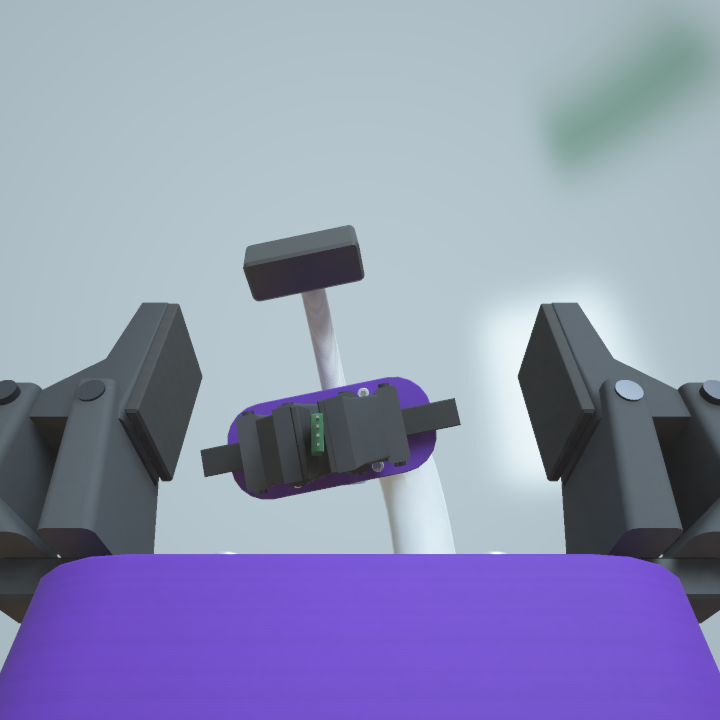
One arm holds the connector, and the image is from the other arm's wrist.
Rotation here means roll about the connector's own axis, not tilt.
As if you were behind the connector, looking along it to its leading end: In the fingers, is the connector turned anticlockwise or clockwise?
anticlockwise
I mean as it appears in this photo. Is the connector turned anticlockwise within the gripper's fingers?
no
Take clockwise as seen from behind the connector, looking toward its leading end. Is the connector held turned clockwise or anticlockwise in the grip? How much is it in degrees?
8.9° anticlockwise
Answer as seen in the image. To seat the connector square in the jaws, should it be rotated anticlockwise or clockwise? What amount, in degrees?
8.9° anticlockwise
